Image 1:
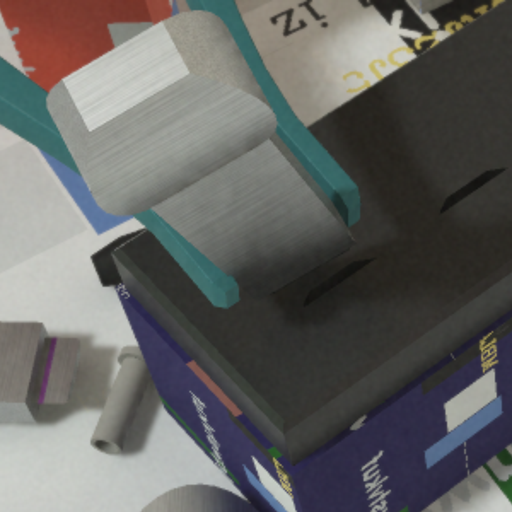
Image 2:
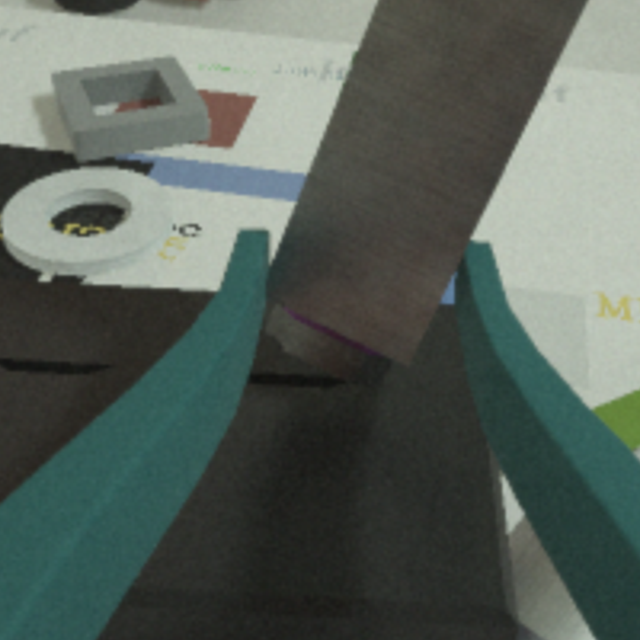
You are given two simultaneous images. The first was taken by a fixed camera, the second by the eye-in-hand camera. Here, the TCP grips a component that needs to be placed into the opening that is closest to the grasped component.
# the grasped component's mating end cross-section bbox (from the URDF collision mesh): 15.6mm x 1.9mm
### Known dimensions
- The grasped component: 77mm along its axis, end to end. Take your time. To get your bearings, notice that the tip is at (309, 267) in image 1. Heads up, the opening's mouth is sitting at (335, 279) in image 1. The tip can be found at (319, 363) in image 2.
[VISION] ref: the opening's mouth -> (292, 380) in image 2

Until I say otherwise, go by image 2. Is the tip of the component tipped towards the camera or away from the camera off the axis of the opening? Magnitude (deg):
Towards, 8°
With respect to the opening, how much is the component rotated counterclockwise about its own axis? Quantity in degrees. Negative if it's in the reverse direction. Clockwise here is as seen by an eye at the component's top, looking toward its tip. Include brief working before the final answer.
Across its tip, its midline runs from (266, 338) to (372, 389)
Matched to the opening, that would run from (263, 345) to (374, 381)
So it's rolled about 14° clockwise
Answer: -14
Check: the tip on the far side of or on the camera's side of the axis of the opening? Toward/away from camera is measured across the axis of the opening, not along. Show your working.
Image 2: tip at (319, 363), opening at (292, 380)
Image 1: tip at (309, 267), opening at (335, 279)
Let g be the gap along the axis, d the offset away from image 2's camera, and s the offset to the right in image 2
s ≈ 3.2 mm
In image 2 it looks 2.0 mm out along the axis: 0.72 g + 0.69 d - 0.01 s = 2.0
In image 1 it looks 2.9 mm out along the axis: 0.61 g - 0.68 d - 0.41 s = 2.9
Solving: g = 4.7 mm, d = -2.0 mm
Answer: Camera's side
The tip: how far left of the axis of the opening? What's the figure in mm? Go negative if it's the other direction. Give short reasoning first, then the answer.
Tip at (319, 363), opening at (292, 380)
Gap along the axis ≈ 4.7 mm
Pushed straight in, it lands at (318, 392)
Its miss has a component of 26.2 px right
Scale that way ≈ 8.12 px/mm
Offset = 26.2 / 8.12 = 3.2 mm
Answer: -3.2
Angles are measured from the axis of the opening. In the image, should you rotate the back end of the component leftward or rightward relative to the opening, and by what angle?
Leftward, 19°
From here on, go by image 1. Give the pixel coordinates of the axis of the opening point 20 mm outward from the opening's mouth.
(319, 205)
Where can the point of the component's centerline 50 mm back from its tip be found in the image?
(203, 157)
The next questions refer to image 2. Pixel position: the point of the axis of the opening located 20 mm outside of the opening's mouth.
(295, 250)
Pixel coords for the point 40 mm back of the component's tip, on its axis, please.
(453, 64)
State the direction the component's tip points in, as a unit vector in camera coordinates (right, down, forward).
[-0.36, 0.85, 0.38]
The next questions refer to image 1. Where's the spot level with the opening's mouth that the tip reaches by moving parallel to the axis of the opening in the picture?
(313, 284)
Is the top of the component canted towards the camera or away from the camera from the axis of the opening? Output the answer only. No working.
Towards
